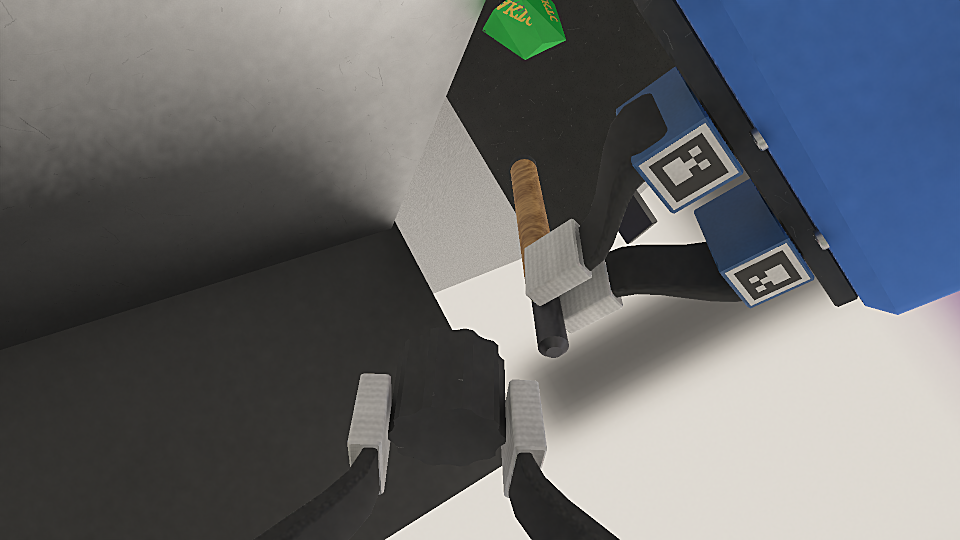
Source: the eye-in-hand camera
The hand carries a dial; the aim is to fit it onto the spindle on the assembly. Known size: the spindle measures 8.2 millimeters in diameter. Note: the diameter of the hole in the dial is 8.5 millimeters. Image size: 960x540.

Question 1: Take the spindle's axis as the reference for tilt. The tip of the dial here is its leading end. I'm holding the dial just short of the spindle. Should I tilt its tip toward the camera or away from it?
Away from the camera.

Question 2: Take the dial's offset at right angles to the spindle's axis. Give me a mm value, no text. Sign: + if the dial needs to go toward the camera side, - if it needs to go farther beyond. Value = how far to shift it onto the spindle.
-3.7

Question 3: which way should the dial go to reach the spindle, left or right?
right

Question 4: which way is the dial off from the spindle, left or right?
left

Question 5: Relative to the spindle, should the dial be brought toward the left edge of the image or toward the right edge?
It should be brought toward the right edge.

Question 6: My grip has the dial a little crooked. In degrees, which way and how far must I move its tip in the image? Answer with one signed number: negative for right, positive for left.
2.3°

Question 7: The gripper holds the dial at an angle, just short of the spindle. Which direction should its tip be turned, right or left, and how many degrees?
Left, 2.3 degrees
